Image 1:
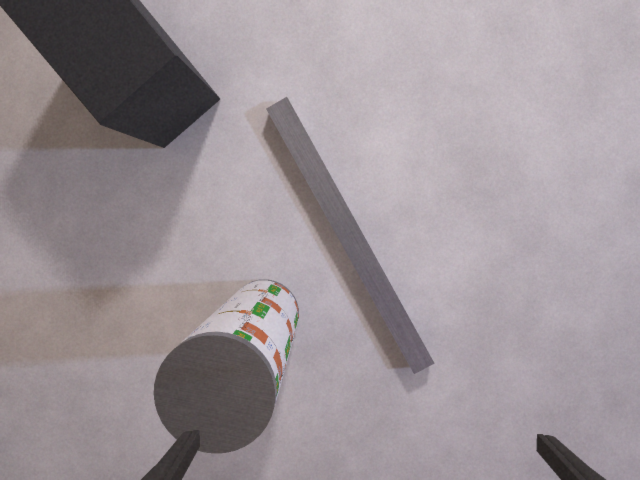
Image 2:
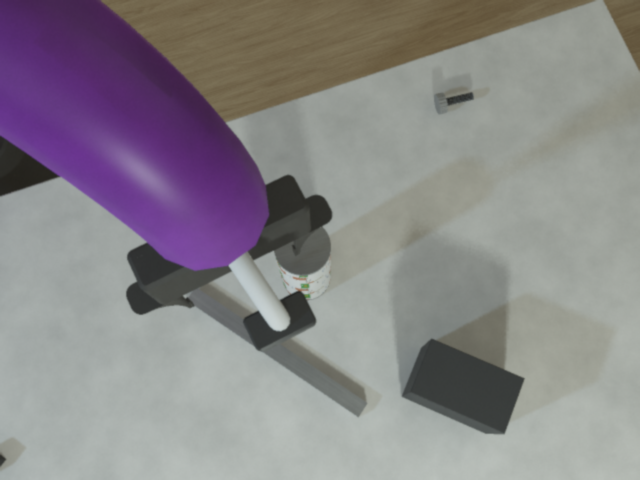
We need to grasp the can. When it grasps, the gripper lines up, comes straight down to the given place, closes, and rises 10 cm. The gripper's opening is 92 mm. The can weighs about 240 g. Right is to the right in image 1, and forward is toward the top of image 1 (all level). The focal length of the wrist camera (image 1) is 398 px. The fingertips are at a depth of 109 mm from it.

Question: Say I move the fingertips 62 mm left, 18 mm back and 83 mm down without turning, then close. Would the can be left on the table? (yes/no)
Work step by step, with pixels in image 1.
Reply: Open fingertips: (131, 374) and (317, 375)
Their height above the table: 111 mm
Way in: clear.
The fingers overlap it by 23 mm from their tips.
Width at the pads: 52 mm
Once gripped, the pads press on it head-on.
Weight: about 240 g
Center of mass: (246, 342), 1 mm horizontally from the middle of where it's gripped
The pads can hold that.
Answer: no
